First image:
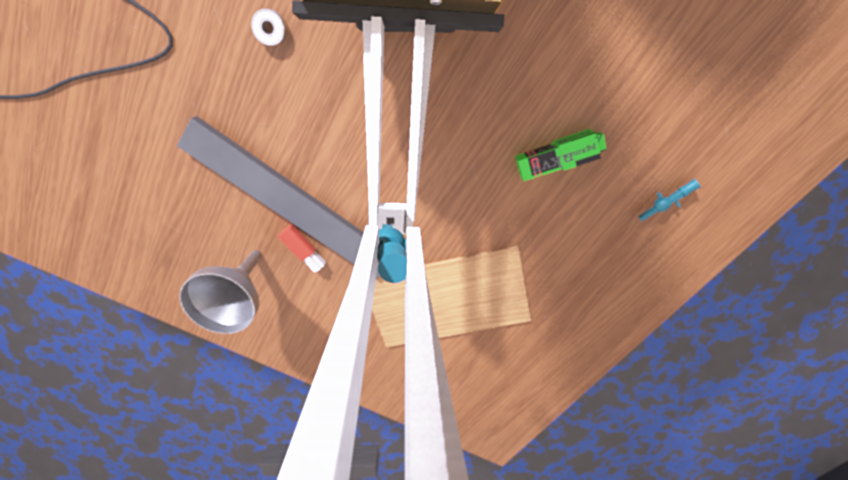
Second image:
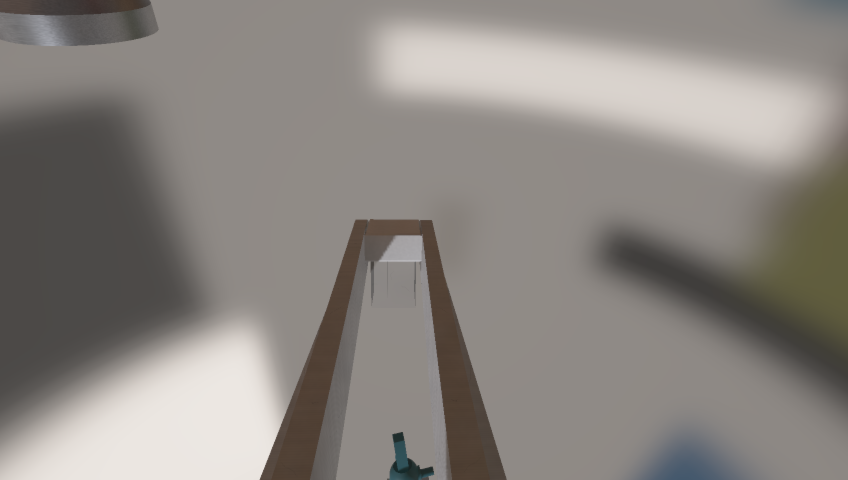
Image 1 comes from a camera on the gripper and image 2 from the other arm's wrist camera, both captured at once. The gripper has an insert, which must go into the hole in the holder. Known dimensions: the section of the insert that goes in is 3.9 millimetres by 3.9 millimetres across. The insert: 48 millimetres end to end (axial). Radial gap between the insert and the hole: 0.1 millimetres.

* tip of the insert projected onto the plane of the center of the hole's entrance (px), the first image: [393, 217]
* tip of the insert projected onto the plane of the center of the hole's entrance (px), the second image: [398, 301]
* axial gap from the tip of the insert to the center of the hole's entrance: 53.2 mm

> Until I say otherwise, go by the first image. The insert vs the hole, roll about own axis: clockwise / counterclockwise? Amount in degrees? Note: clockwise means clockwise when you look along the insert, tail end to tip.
Hard to tell from this view: probably between 29 deg clockwise and 2 deg counterclockwise. I'd look again from closer, or from another side.
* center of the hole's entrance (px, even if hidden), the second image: [393, 298]
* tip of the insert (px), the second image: [398, 437]
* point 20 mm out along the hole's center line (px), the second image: [393, 352]
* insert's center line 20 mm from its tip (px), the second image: [404, 475]
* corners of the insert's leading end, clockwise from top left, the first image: [382, 223], [392, 225], [390, 235], [380, 233]
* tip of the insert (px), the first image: [386, 229]

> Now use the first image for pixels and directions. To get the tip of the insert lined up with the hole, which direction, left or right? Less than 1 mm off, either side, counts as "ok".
left
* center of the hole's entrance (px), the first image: [390, 221]
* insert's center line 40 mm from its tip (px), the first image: [392, 259]

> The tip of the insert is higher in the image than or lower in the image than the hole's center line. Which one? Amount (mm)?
higher, 1.9 mm

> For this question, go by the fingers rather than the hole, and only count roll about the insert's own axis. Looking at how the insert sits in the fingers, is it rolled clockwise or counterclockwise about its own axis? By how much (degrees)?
Unclear from this view: somewhere between 18 deg clockwise and 13 deg counterclockwise. A closer look or another angle would help.

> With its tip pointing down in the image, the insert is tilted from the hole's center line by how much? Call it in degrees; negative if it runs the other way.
-6

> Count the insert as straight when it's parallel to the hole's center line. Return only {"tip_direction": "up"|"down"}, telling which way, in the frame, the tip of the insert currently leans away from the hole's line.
{"tip_direction": "up"}

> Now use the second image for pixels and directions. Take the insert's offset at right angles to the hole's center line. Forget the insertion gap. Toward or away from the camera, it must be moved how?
Away from the camera

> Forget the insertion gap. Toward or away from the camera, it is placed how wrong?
Too much toward the camera
